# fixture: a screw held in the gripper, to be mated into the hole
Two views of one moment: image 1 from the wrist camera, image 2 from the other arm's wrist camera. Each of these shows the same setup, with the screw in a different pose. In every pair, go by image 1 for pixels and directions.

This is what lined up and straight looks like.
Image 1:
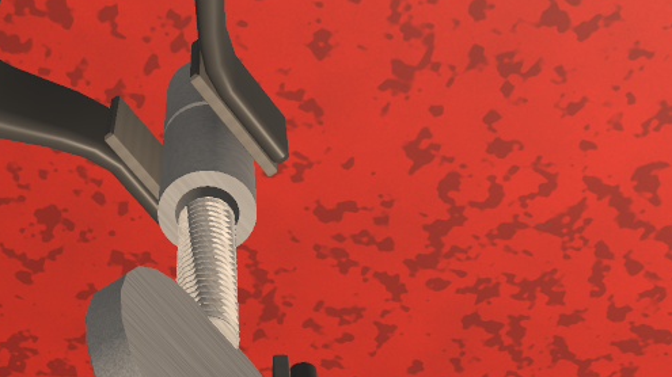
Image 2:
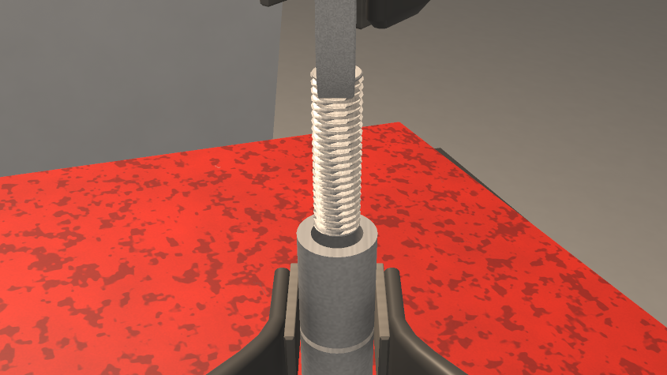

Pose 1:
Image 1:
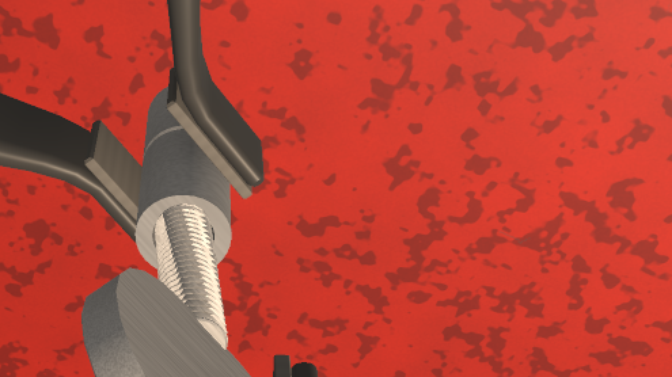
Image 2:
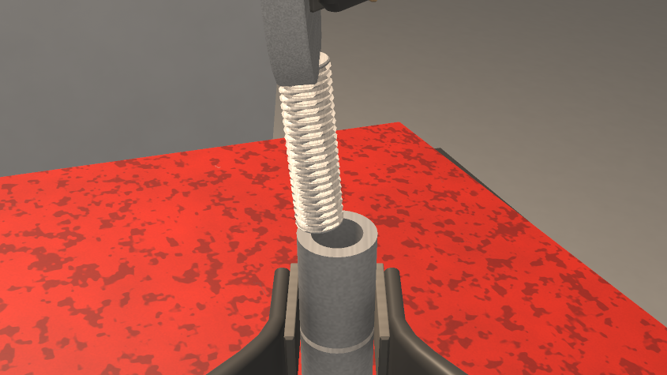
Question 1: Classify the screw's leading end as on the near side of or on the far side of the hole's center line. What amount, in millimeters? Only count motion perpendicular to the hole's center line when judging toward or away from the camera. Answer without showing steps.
near side, 6 mm

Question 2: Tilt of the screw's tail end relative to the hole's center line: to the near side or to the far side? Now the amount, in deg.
near side, 2.0°
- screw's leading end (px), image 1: (183, 227)
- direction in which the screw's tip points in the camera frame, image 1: [-0.07, -0.51, 0.86]
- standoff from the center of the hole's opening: 6 mm

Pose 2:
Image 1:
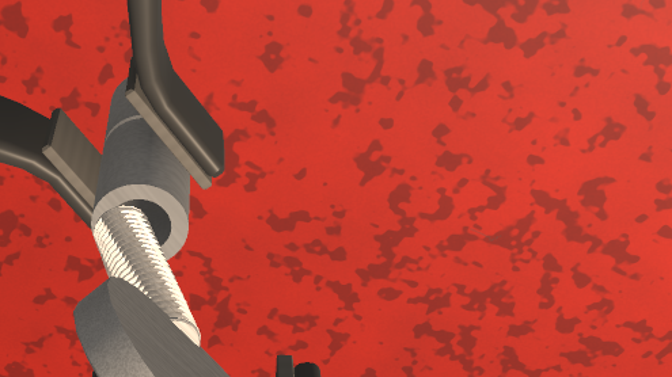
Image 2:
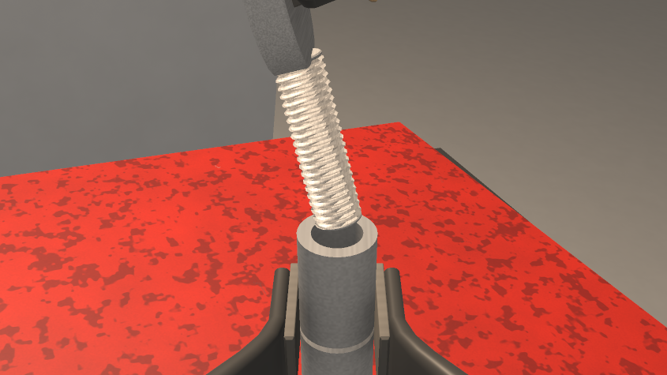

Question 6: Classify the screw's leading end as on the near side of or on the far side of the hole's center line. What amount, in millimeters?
near side, 3 mm

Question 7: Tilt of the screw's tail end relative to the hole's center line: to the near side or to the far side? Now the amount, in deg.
near side, 3.2°
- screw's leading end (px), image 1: (121, 229)
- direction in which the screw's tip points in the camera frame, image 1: [-0.27, -0.50, 0.82]
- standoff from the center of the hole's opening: 6 mm

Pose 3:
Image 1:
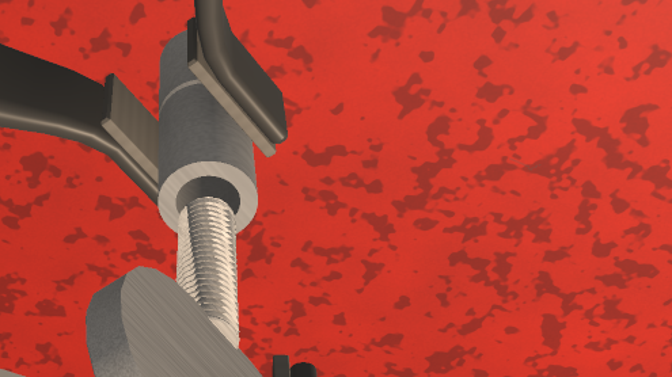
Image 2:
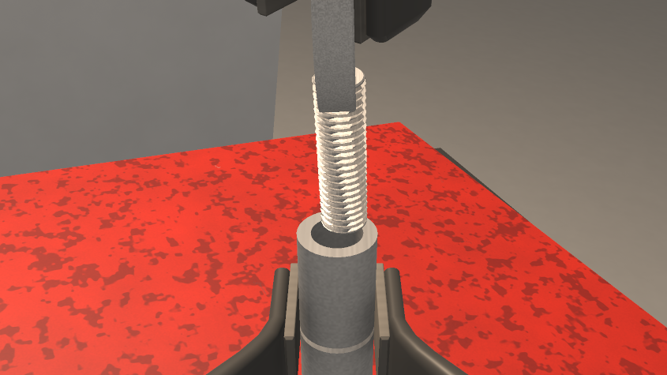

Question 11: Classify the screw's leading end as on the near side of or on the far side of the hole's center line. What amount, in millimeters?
far side, 2 mm

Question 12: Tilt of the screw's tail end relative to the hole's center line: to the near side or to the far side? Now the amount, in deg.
near side, 5.9°
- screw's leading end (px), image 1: (207, 219)
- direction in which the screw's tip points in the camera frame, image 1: [0.00, -0.54, 0.84]
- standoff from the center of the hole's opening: 2 mm
